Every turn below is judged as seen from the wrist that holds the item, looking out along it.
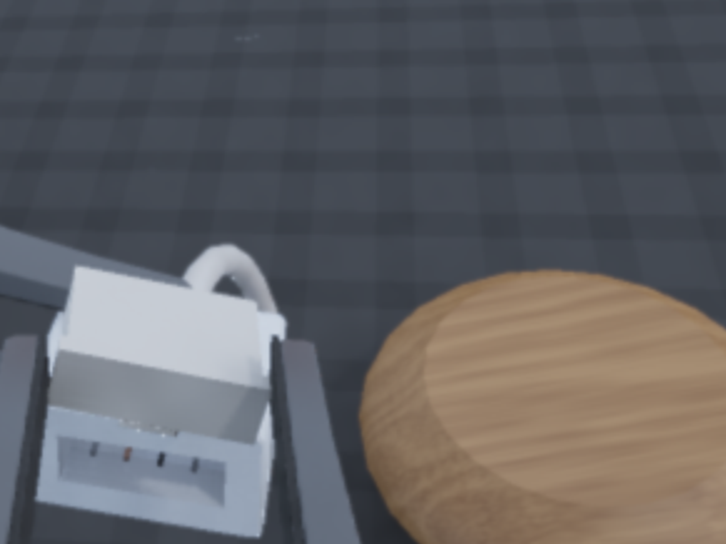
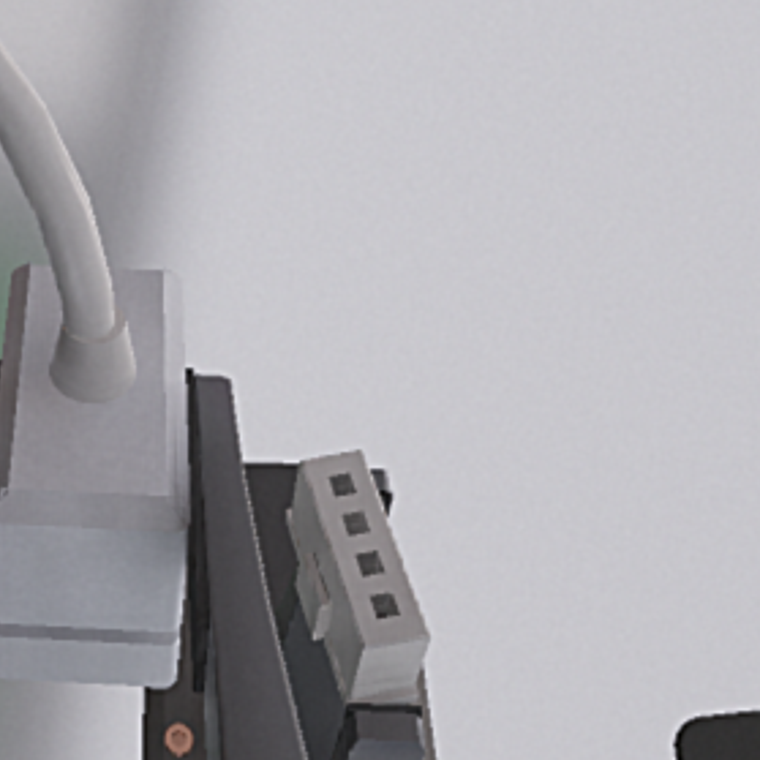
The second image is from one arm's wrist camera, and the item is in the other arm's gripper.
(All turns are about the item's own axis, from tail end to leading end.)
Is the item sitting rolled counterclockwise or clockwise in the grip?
clockwise
